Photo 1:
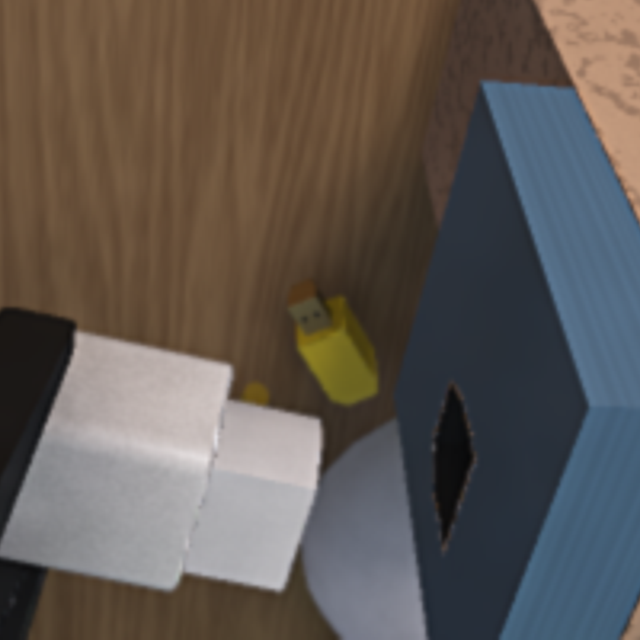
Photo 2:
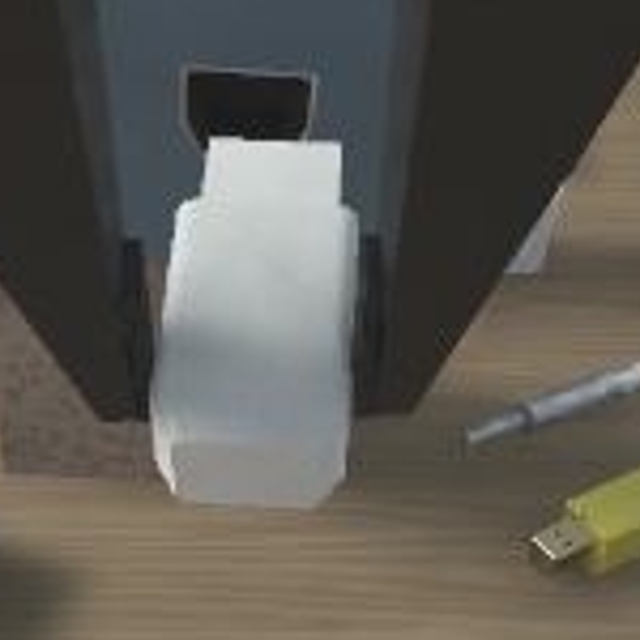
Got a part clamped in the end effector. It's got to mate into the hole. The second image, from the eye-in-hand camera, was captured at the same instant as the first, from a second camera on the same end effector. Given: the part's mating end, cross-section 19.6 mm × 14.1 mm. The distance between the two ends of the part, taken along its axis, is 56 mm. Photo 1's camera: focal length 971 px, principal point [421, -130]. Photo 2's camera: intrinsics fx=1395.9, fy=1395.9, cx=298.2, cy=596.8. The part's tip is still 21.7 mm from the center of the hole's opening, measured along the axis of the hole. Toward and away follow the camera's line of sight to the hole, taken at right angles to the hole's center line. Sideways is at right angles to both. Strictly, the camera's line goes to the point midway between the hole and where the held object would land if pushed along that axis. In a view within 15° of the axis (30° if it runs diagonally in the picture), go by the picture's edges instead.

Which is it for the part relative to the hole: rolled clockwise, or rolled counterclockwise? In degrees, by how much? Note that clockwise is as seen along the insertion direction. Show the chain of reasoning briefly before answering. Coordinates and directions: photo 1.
Across its tip, its midline runs from [299, 541] to [309, 453]
Matched to the hole, that would run from [298, 544] to [310, 450]
So it's rolled about 5° counterclockwise
Answer: 5° counterclockwise
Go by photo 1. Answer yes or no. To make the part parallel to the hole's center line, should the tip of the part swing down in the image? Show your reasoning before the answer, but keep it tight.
Tip at [304, 495]
30 mm back along its center line: [101, 453]
If it were straight, that would be at [91, 497]
The difference has a component of 44.7 px up in the image
At about 8.4 px/mm, that's 44.7 / 8.4 = 5.3 mm
Its rear end leans asin(5.3 / 30) = 10° that way, so its tip points down in the image
Answer: no
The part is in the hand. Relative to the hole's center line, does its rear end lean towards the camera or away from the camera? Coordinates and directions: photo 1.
away
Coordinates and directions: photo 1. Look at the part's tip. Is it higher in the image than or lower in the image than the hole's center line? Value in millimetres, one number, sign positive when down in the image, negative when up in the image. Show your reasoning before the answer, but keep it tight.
Tip at [304, 495], hole at [450, 457]
Gap along the axis ≈ 21.7 mm
Pushed straight in, it lands at [447, 494]
Its miss has a component of 37.2 px down in the image
Scale that way ≈ 7.76 px/mm
Offset = 37.2 / 7.76 = 4.8 mm
Answer: 4.8
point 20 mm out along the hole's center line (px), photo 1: [320, 457]
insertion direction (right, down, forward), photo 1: [0.97, 0.13, 0.22]
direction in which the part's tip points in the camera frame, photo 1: [0.96, 0.26, 0.09]
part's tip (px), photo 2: [276, 177]
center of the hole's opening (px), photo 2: [247, 115]
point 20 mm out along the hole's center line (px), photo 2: [247, 185]
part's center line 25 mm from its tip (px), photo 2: [264, 298]
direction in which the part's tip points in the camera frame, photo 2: [0.06, -0.85, 0.52]
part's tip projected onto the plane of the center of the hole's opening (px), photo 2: [274, 101]
